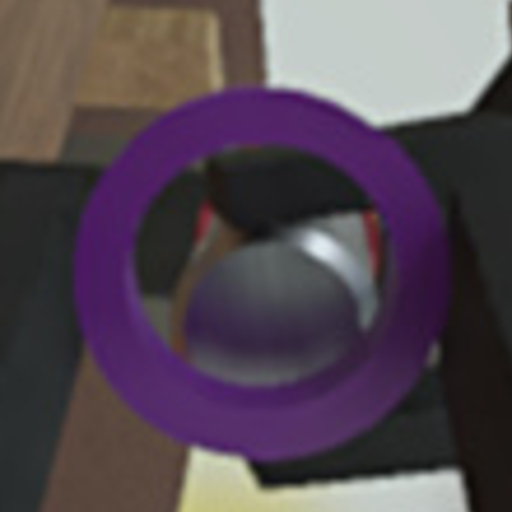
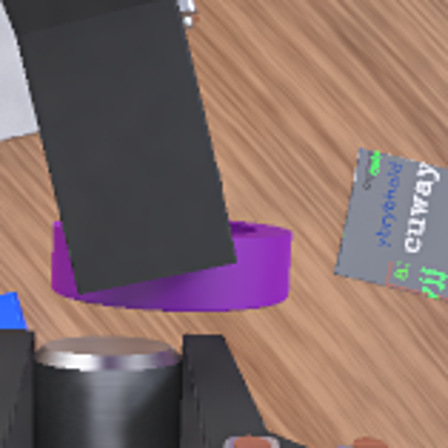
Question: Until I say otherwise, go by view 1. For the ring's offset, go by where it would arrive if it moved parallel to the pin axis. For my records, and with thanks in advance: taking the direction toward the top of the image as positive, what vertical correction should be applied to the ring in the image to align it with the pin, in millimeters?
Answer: -10.3 mm
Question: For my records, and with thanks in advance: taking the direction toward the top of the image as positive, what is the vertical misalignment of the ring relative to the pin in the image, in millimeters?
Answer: +10.3 mm
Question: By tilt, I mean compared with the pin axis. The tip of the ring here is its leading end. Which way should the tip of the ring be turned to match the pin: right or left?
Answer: Right
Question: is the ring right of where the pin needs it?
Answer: no
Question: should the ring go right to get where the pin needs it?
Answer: yes
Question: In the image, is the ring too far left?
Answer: Yes
